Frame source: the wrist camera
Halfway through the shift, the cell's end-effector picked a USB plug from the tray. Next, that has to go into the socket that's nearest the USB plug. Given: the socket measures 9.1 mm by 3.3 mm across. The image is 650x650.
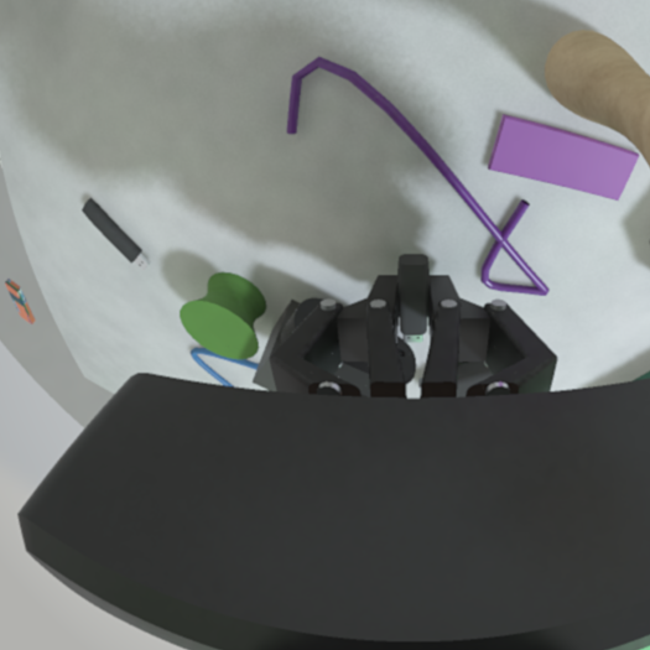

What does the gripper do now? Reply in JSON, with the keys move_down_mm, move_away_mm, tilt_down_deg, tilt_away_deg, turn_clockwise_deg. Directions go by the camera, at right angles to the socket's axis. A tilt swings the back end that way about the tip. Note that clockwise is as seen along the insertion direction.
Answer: {"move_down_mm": -1.1, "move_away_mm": -1.3, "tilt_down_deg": 27, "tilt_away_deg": 23, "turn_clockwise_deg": 4}
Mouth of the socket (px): (396, 350)
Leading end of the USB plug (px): (413, 340)
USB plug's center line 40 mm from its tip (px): (413, 269)
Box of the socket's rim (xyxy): [387, 344, 405, 356]
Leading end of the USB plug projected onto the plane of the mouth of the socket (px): (400, 351)
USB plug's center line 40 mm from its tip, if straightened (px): (478, 284)
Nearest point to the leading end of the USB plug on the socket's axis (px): (410, 339)
